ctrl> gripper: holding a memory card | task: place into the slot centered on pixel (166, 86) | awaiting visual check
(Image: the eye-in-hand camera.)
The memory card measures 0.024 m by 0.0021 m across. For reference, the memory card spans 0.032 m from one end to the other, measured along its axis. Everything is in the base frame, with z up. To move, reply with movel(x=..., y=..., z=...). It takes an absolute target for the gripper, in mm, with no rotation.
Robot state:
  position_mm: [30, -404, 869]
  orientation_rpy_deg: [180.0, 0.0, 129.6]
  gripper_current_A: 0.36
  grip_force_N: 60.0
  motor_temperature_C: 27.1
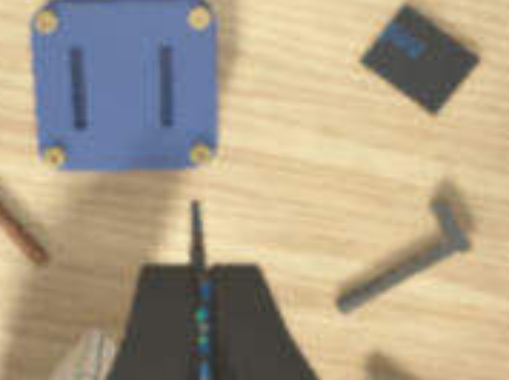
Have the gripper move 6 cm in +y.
movel(x=30, y=-344, z=869)
